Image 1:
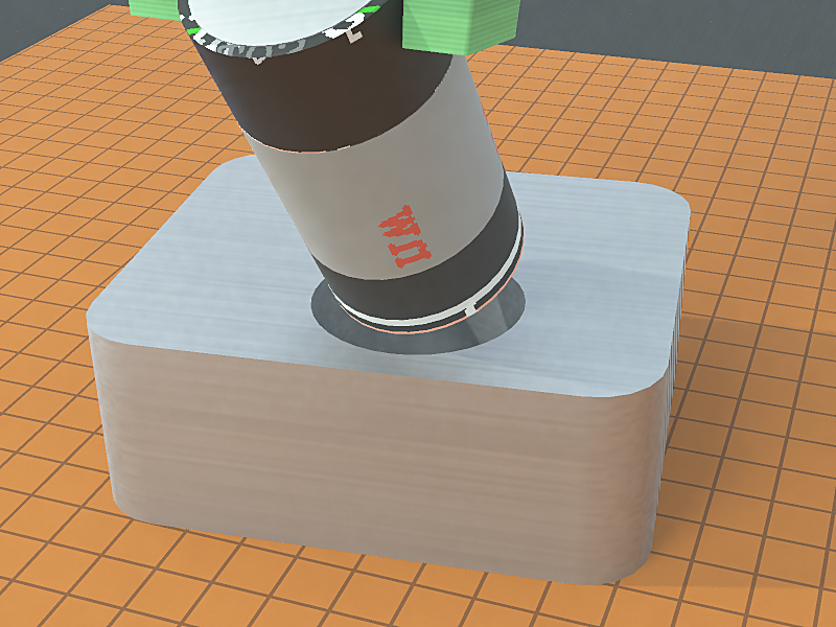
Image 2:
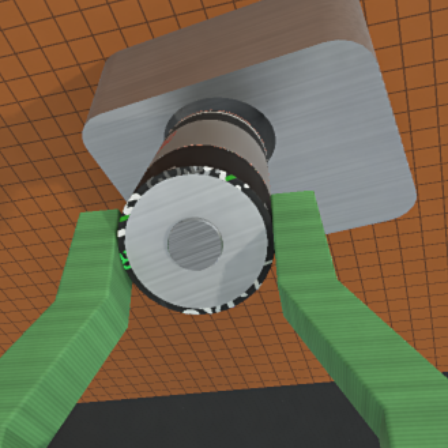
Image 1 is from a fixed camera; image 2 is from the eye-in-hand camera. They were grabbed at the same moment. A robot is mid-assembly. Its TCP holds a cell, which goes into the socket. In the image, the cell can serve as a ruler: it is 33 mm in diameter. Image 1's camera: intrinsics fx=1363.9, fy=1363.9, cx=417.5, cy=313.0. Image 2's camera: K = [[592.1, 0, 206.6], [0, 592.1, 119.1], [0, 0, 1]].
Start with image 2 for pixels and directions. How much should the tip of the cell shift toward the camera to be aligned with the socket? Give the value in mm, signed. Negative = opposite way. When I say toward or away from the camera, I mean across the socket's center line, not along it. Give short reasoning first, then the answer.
Image 2: tip at (213, 162), socket at (219, 141)
Image 1: tip at (425, 251), socket at (418, 299)
Let g be the gap along the axis, d the offset away from image 2's camera, and s the offset to the right in image 2
s ≈ -1.5 mm
In image 2 it looks 6.5 mm out along the axis: 0.67 g + 0.74 d = 6.5
In image 1 it looks 1.4 mm across the axis (right is positive): 0.64 d - 0.77 s = 1.4
Solving: g = 9.3 mm, d = 0.4 mm
=> 0.4

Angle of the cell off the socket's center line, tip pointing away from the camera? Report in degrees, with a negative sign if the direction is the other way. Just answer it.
28

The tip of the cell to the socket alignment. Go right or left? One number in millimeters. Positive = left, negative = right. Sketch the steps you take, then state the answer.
Tip at (213, 162), socket at (219, 141)
Gap along the axis ≈ 9.3 mm
Pushed straight in, it lands at (214, 142)
Its miss has a component of 4.6 px left
Scale that way ≈ 3.13 px/mm
Offset = 4.6 / 3.13 = 1.5 mm
=> -1.5

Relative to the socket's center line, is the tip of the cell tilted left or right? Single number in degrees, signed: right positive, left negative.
2
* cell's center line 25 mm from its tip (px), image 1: (379, 149)
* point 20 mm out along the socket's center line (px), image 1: (416, 189)
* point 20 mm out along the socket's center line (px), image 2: (216, 187)
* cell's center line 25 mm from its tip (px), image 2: (207, 188)
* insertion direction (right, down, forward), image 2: [0.06, -0.64, 0.76]
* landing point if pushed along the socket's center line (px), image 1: (426, 301)

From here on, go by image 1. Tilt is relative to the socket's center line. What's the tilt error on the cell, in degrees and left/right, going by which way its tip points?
16° right

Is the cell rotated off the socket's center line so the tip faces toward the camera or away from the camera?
away

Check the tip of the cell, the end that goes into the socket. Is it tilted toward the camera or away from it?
Away from it
